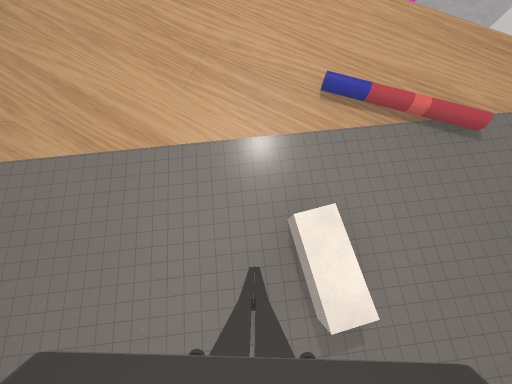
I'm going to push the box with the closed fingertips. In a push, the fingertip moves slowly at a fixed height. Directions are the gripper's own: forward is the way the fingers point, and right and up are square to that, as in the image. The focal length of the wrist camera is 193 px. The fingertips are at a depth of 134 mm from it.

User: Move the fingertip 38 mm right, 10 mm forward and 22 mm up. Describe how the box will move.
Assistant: It slides, and turns clockwise by about 20° (seen from above).

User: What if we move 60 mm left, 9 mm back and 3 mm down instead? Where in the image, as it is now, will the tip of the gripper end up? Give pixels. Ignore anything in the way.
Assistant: (162, 280)
